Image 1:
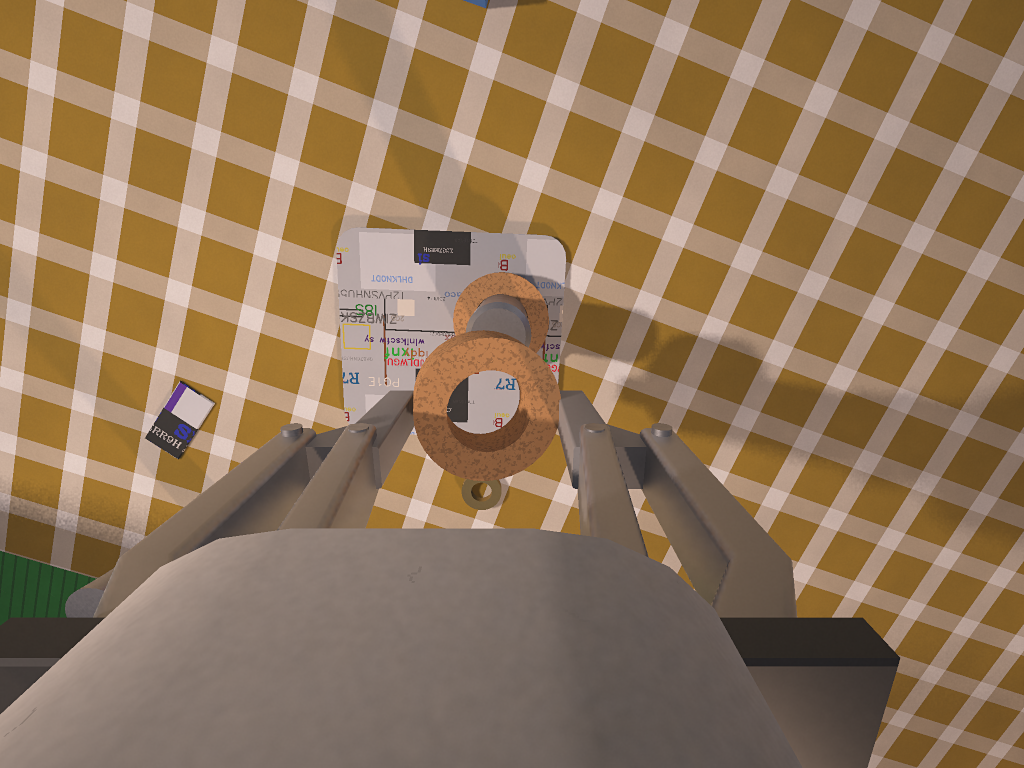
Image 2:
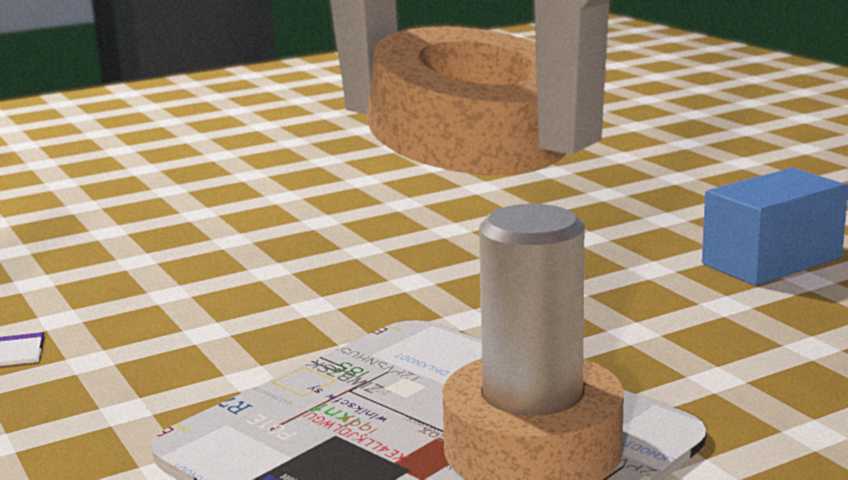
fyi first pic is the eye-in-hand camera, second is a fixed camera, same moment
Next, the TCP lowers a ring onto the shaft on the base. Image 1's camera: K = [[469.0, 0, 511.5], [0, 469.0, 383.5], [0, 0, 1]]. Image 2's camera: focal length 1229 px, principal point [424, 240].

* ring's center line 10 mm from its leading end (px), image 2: [474, 86]
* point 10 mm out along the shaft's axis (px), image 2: [531, 174]
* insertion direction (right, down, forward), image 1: [0.00, -0.25, 0.97]
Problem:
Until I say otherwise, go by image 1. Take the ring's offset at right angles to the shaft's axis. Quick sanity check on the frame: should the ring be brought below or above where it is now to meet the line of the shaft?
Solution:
Above
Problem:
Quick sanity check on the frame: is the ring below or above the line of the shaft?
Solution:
Below
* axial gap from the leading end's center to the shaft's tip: 22.6 mm
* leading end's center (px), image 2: [468, 131]
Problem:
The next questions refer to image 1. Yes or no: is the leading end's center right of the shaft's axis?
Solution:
no
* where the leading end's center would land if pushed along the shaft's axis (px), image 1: [486, 380]
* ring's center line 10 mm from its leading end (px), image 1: [486, 406]
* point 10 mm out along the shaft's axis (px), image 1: [497, 340]
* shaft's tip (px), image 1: [498, 336]
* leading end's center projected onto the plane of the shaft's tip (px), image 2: [470, 234]
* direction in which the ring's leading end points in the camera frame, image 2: [-0.11, 0.88, 0.47]
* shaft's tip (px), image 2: [531, 217]
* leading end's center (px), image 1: [482, 397]
